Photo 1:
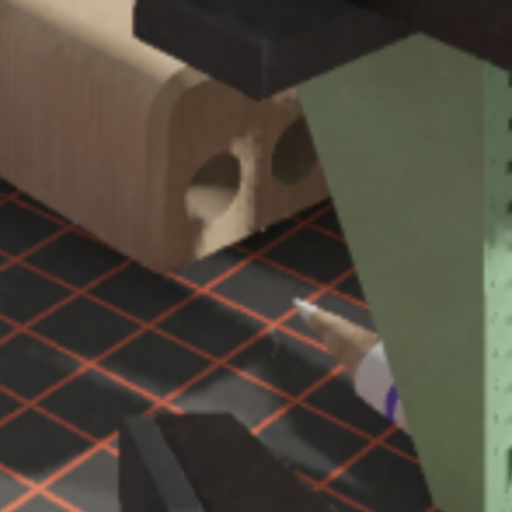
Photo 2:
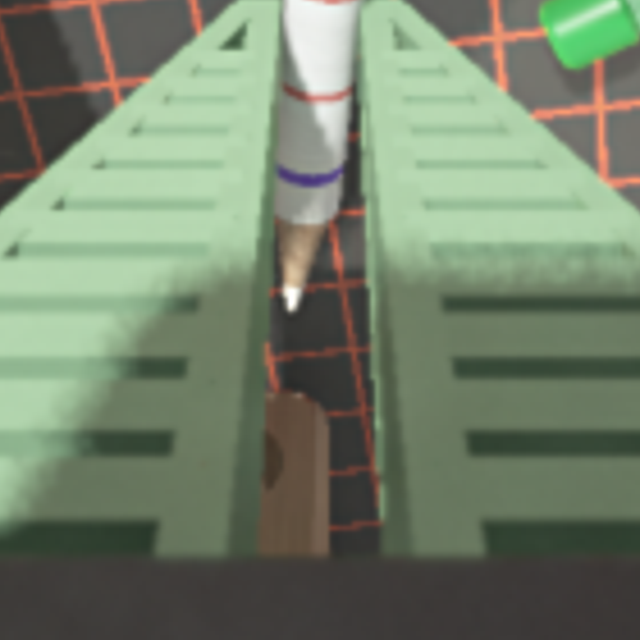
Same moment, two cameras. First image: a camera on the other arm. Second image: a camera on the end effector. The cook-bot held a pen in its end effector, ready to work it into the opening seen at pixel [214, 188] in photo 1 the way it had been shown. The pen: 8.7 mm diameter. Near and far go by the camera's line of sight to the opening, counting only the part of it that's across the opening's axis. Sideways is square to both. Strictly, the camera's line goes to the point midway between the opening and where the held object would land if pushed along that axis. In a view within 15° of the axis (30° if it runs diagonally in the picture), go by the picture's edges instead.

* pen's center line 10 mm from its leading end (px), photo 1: (347, 342)

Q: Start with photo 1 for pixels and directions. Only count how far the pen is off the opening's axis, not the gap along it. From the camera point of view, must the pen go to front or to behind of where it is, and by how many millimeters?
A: To behind, 2 mm

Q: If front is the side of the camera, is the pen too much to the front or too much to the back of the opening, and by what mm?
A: Too much to the front, 2 mm.

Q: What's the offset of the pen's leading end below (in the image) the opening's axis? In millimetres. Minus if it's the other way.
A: 8

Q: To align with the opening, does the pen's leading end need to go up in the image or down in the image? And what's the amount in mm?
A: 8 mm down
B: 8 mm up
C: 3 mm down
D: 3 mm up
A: B
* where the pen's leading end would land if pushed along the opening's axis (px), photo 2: (293, 429)
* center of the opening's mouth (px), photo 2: (242, 461)
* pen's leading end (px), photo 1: (294, 301)
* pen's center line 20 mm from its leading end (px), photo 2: (305, 175)
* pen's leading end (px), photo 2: (292, 307)
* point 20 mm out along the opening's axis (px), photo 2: (237, 346)

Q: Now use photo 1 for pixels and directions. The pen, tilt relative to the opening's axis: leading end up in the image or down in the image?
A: up

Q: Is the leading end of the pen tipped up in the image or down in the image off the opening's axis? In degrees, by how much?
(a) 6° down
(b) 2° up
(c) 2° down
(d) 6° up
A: d
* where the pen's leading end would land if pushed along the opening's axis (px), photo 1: (178, 232)
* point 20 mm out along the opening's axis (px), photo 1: (322, 249)

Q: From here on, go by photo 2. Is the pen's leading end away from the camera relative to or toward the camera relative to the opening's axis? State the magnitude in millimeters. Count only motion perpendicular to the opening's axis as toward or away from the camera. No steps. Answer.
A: 4 mm away

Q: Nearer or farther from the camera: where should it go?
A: nearer
